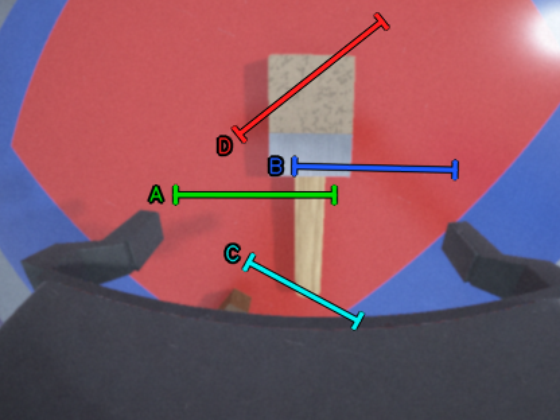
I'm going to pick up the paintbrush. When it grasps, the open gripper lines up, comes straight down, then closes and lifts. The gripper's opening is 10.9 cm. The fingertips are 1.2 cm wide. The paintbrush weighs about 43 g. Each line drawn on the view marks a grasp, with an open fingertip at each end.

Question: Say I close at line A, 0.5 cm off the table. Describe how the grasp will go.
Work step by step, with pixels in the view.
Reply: Open fingertips: (175, 194) and (334, 194)
Way in: clear.
The fingers overlap it by 0.7 cm from their tips.
Width at the pads: 2.3 cm
Once gripped, the pads press on it head-on.
Weight: about 43 g
Center of mass: (310, 167), 1.9 cm horizontally from the middle of where it's gripped
The pads can hold that.
Answer: It's held firmly, and lifts cleanly.
